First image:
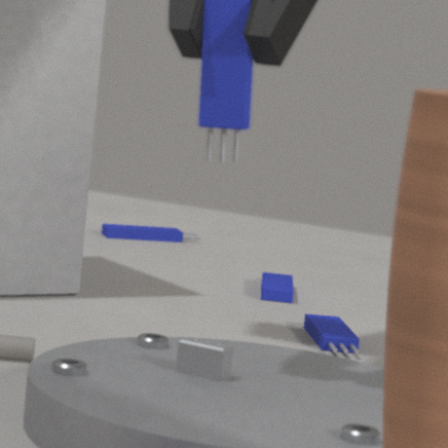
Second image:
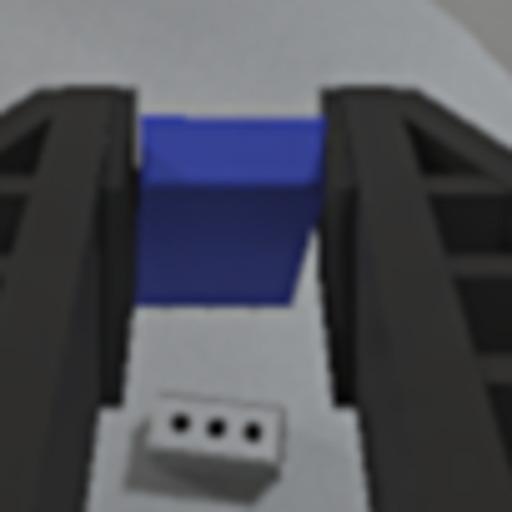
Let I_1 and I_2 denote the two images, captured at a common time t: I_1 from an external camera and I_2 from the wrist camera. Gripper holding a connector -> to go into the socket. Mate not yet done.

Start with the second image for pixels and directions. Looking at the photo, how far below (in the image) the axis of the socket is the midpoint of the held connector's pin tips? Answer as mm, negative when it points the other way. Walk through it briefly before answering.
Tip at (210, 302), socket at (217, 427)
Gap along the axis ≈ 33.8 mm
Pushed straight in, it lands at (218, 411)
Its miss has a component of 15.9 px toward the top of the picture
Scale that way ≈ 14.36 px/mm
Offset = 15.9 / 14.36 = 1.1 mm
Answer: -1.1
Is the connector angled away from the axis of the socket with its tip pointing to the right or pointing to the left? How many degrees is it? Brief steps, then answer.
Tip at (210, 302)
30 mm back along its center line: (231, 162)
If it were straight, that would be at (199, 158)
The difference has a component of 32.9 px to the right
At about 21.25 px/mm, that's 32.9 / 21.25 = 1.5 mm
Its tail end leans asin(1.5 / 30) = 3° that way, so its tip points to the left
Answer: Left, 3 deg
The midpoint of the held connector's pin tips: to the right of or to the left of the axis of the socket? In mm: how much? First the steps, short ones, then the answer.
Tip at (210, 302), socket at (217, 427)
Gap along the axis ≈ 33.8 mm
Pushed straight in, it lands at (218, 411)
Its miss has a component of 1.3 px to the right
Scale that way ≈ 14.39 px/mm
Offset = 1.3 / 14.39 = 0.1 mm
Answer: Right, 0.1 mm
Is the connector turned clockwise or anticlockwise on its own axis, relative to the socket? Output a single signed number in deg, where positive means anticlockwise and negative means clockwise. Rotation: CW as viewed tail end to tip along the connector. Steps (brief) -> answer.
Across its tip, its midline runs from (158, 301) to (261, 302)
Matched to the socket, that would run from (158, 295) to (261, 308)
So it's rolled about 7° anticlockwise
Answer: +7
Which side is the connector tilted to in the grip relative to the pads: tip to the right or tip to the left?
Left
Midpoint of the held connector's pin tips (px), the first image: (222, 161)
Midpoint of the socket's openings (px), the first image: (206, 342)
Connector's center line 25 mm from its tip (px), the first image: (229, 24)
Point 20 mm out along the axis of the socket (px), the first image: (216, 236)
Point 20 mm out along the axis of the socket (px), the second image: (212, 369)
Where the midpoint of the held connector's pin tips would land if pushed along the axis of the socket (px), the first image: (203, 343)
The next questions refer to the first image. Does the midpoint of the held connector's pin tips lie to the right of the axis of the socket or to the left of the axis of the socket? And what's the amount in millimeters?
Left, 0.4 mm
